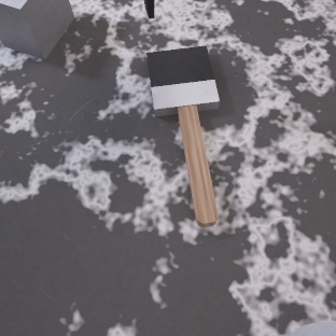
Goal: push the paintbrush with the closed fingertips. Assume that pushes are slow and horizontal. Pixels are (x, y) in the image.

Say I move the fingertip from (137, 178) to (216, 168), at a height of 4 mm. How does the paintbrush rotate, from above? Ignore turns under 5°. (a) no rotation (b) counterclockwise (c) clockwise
b
